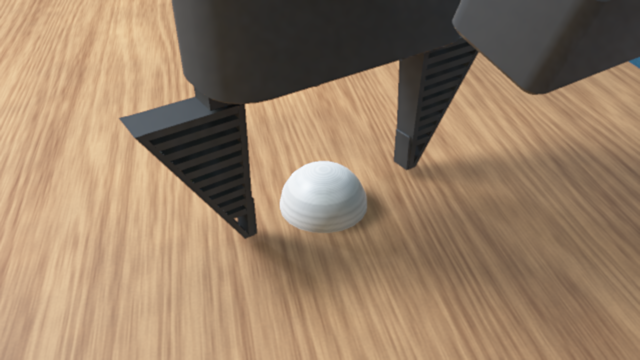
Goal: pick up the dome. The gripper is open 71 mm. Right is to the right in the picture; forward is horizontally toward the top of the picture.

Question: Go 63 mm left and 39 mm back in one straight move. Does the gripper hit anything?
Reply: Yes
